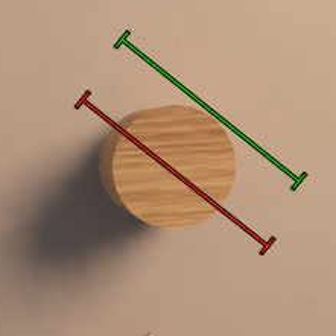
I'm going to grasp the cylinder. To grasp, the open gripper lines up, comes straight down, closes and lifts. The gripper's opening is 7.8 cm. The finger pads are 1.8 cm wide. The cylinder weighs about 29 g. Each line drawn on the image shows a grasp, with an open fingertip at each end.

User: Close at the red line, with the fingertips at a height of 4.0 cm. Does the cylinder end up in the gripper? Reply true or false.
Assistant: false
